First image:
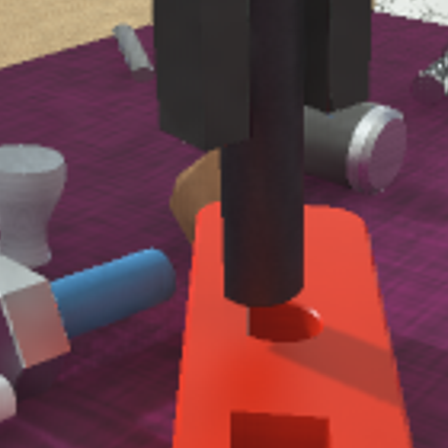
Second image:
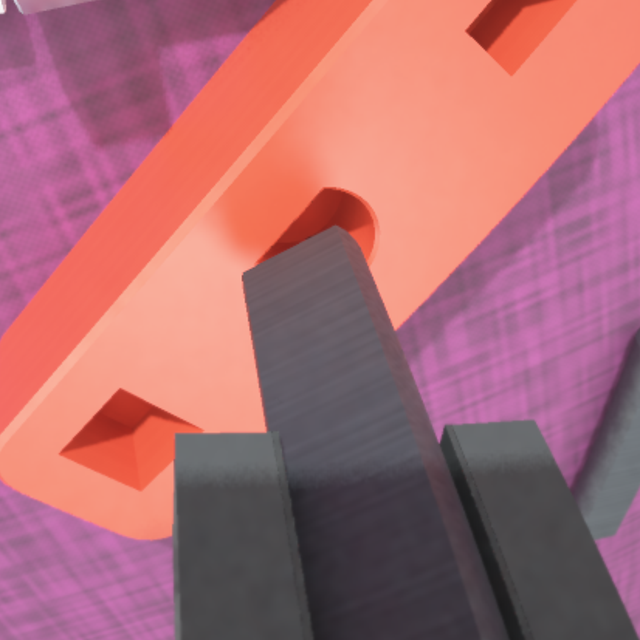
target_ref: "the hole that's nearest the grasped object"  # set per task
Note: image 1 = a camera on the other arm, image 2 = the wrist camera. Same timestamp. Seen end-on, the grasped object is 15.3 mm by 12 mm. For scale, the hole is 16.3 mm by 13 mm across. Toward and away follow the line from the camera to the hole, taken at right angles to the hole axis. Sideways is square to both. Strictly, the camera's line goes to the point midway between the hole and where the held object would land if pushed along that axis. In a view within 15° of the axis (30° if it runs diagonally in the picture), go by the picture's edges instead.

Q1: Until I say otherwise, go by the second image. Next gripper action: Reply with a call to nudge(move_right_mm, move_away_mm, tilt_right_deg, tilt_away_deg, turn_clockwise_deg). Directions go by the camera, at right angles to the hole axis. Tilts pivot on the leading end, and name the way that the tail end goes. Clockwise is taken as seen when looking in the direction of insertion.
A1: nudge(3.1, 2.5, 5, 4, -21)
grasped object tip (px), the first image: x=260, y=288
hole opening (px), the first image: x=276, y=319
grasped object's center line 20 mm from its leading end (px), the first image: x=258, y=184
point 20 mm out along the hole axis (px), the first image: x=286, y=217
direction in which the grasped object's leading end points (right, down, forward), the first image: [0.04, 0.85, 0.53]
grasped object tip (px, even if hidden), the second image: x=303, y=272
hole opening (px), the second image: x=317, y=246
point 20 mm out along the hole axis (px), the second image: x=366, y=337
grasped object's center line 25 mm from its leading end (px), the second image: x=341, y=405
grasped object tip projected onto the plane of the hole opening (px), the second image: x=289, y=243
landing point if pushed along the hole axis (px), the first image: x=257, y=323
